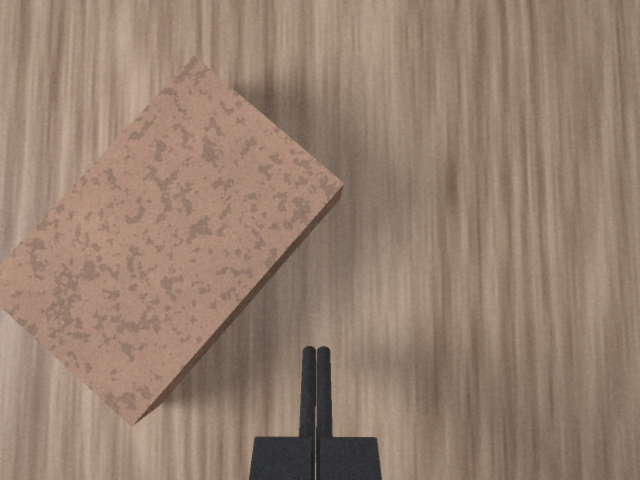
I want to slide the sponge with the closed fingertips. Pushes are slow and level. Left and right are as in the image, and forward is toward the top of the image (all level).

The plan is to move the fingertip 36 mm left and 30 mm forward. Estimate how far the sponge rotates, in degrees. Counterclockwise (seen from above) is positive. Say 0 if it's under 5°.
0
